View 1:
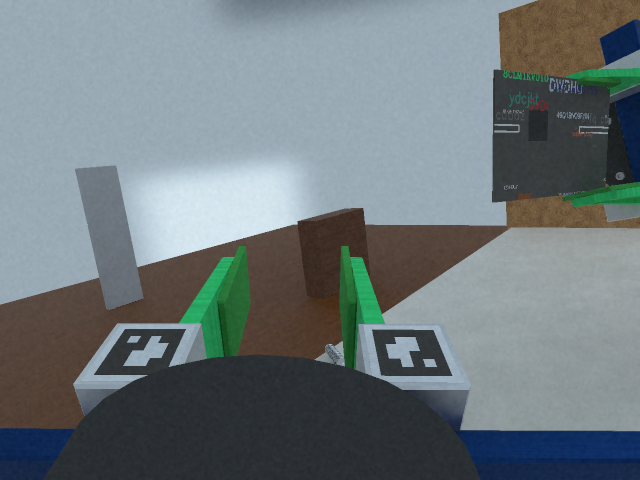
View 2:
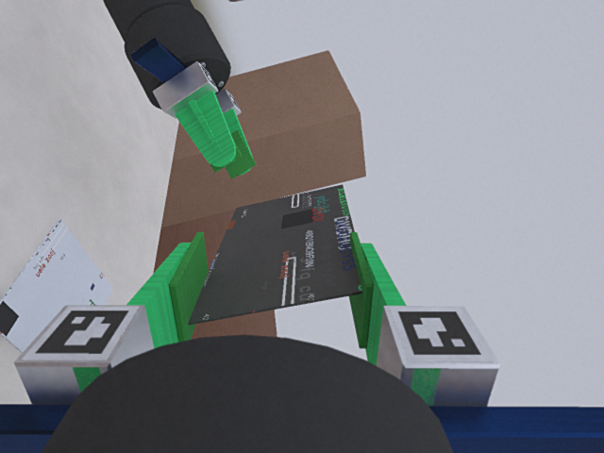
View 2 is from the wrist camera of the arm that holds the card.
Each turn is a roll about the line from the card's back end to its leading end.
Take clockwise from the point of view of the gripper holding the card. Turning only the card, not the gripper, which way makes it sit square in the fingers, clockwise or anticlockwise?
Clockwise
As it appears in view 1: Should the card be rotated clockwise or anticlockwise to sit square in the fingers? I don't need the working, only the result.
Anticlockwise
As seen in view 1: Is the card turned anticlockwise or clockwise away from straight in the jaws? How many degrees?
Clockwise, 13.7°
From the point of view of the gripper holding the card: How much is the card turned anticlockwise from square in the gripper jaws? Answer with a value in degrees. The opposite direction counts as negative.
13.7
